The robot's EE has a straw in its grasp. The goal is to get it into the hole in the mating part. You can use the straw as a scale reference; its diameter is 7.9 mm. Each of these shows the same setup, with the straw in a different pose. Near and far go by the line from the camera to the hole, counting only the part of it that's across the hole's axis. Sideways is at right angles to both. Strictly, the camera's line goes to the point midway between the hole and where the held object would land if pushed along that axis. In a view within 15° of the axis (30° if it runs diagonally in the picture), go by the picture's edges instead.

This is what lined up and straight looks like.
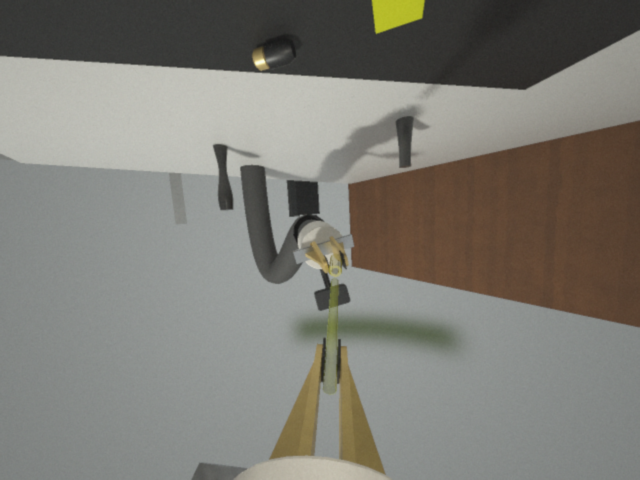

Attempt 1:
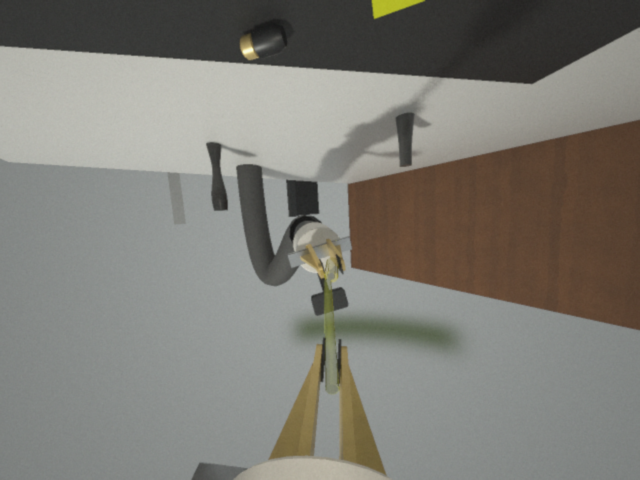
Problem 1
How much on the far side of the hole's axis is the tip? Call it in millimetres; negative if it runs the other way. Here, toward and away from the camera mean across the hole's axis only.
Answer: +3.3

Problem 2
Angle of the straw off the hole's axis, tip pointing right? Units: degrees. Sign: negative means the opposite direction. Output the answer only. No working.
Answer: -4
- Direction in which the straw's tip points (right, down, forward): [0.01, -0.30, 0.95]

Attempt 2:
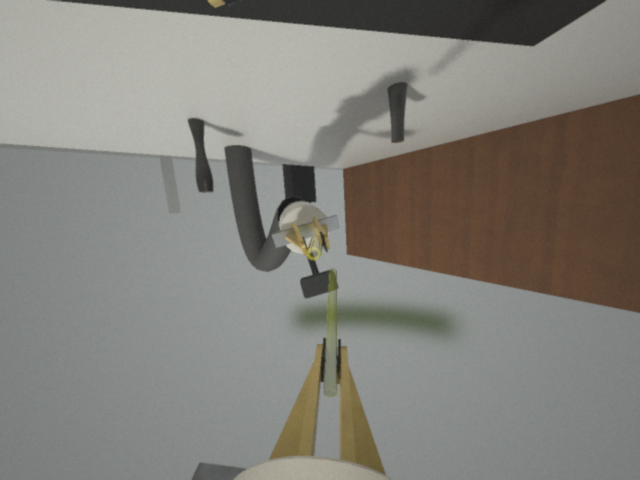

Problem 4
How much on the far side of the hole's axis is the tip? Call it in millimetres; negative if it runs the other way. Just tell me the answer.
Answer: +15.4

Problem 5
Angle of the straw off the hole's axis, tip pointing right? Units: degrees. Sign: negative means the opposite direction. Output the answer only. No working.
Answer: -1
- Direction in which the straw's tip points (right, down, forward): [0.07, -0.43, 0.90]

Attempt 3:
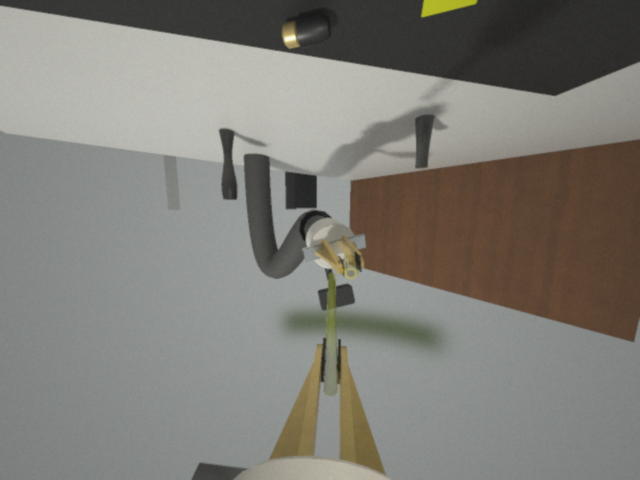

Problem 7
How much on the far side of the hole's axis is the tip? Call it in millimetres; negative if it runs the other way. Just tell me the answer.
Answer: -4.0

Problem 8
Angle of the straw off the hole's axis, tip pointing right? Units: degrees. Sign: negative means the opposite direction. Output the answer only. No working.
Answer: -1
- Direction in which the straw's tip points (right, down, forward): [0.06, -0.38, 0.92]

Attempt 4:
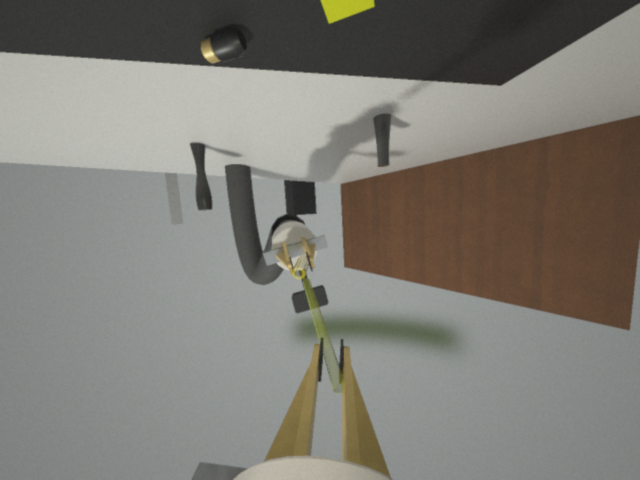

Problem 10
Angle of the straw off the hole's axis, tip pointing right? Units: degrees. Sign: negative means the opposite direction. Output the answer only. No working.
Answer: -17
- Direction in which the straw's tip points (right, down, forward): [-0.21, -0.31, 0.93]

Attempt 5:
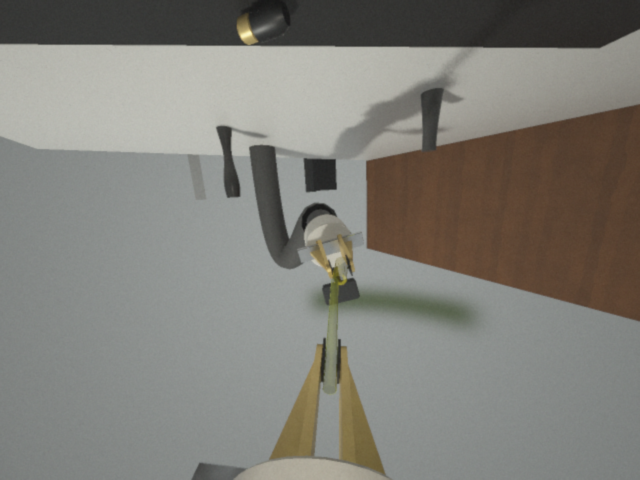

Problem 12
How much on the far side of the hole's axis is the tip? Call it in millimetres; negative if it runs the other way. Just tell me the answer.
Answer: +1.7

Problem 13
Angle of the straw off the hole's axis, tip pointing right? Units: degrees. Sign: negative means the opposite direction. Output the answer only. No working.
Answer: -4
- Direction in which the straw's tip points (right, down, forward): [0.09, -0.31, 0.95]

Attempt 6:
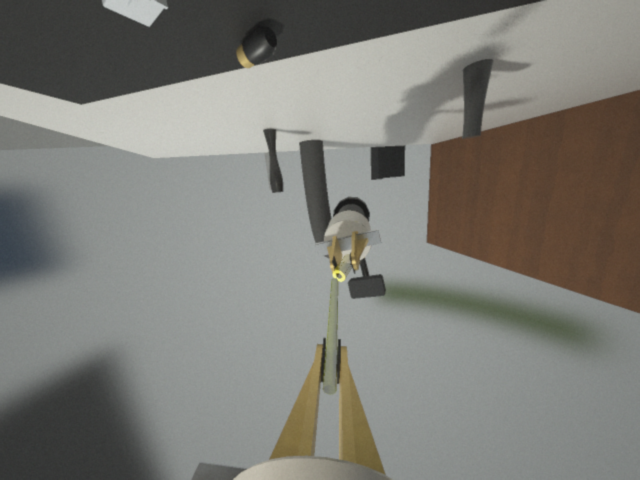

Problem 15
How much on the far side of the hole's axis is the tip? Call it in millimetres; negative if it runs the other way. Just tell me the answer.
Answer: -3.4

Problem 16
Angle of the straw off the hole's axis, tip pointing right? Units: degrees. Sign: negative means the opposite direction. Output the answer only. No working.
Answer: -15
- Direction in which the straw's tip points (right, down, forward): [0.09, -0.31, 0.95]

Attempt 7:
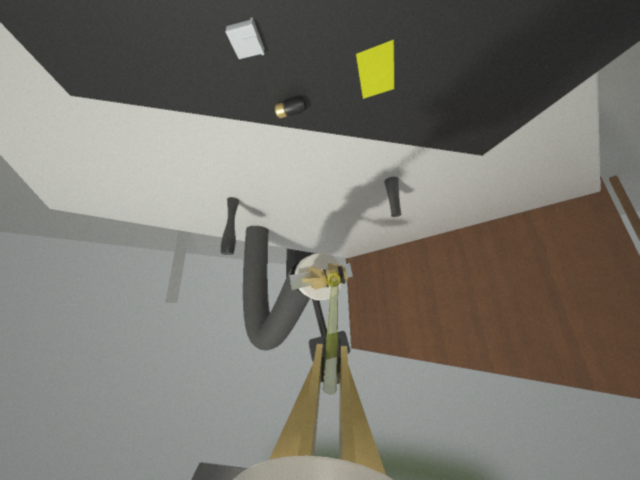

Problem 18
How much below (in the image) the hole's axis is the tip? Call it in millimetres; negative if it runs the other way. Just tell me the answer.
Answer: 0.0

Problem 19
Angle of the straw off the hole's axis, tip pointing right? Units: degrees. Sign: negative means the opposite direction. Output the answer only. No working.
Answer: +1
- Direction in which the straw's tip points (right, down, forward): [0.09, -0.31, 0.95]
